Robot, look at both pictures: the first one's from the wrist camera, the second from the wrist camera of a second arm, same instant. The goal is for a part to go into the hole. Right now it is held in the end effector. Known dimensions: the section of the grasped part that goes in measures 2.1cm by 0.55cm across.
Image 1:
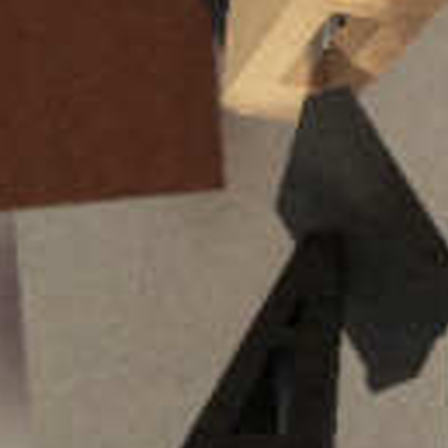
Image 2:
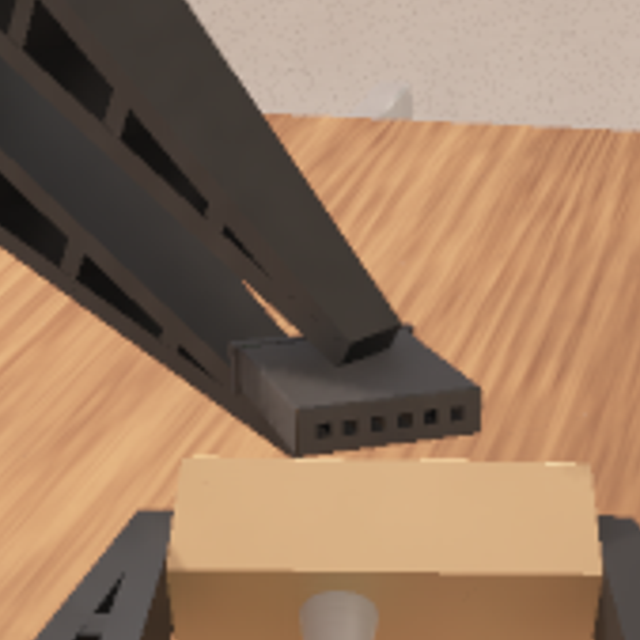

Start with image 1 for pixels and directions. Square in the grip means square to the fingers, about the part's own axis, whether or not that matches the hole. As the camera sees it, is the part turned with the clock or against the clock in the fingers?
with
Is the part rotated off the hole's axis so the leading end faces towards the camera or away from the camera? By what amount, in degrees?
14 degrees away
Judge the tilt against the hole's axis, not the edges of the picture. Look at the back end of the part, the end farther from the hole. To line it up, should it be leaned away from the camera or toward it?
Away
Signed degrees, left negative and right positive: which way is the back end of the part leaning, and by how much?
+29°
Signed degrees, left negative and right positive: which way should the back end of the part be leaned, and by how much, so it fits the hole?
-29°
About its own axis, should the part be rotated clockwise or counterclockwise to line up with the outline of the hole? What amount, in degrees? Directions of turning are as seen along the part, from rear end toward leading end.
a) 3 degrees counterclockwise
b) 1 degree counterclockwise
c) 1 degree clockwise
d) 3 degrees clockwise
d
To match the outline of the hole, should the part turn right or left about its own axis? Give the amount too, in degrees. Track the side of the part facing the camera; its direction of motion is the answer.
3 degrees right
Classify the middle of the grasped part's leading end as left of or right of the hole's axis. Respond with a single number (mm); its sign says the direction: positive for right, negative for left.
-2
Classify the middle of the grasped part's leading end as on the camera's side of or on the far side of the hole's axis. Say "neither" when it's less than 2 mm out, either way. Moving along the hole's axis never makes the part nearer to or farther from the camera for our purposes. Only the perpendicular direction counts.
far side
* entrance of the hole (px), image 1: (328, 53)
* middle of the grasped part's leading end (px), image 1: (308, 147)
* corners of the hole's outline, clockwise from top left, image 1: (331, 11), (386, 21), (326, 91), (276, 83)
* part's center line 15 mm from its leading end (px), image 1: (371, 253)
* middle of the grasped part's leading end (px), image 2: (391, 422)
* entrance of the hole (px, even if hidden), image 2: (344, 491)
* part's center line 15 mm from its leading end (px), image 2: (348, 381)
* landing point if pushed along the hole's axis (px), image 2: (390, 489)
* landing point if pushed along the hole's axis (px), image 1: (313, 68)
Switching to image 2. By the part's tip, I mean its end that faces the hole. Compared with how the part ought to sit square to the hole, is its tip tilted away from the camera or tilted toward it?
Toward it
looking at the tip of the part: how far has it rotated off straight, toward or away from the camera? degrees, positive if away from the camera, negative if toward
-26°
